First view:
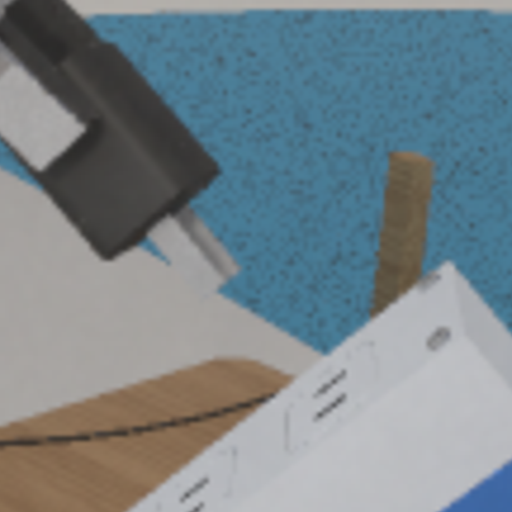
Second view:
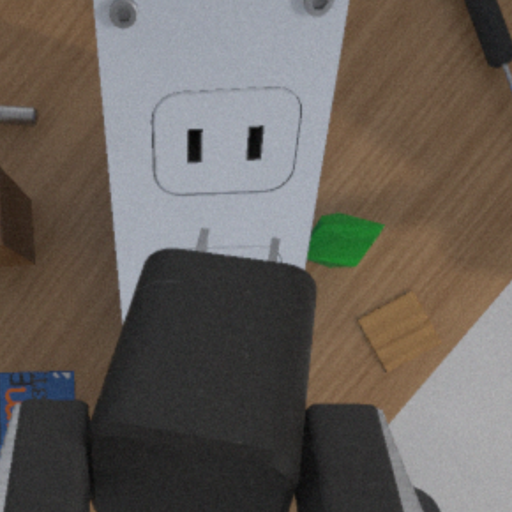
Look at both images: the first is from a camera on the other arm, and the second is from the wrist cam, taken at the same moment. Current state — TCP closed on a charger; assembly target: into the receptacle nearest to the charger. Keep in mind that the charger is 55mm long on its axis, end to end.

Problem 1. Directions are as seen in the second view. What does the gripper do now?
Swing the charger's back end 12° right, pivoting on its tip. Roll it 3° counterclockwise, as seen from its back end. Shift the charger 1 mm toward the camera. Then slide it straight in.
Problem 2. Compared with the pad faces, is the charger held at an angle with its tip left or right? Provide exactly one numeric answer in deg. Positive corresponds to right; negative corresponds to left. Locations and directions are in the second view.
12
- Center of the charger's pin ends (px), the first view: (222, 285)
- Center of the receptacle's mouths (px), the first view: (330, 395)
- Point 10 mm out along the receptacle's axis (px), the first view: (299, 361)
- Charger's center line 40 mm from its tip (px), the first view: (97, 135)
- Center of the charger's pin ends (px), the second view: (238, 245)
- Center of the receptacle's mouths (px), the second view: (224, 144)
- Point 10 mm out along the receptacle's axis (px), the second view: (227, 171)
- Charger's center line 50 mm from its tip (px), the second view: (190, 469)
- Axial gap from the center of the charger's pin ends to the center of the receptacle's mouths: 33 mm
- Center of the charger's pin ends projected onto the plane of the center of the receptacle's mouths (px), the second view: (226, 148)
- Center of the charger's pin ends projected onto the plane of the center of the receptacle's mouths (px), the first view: (327, 398)
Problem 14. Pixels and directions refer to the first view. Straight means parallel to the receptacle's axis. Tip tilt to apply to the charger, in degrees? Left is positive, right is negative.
-3°
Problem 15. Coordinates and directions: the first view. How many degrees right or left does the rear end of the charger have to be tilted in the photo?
3° left.
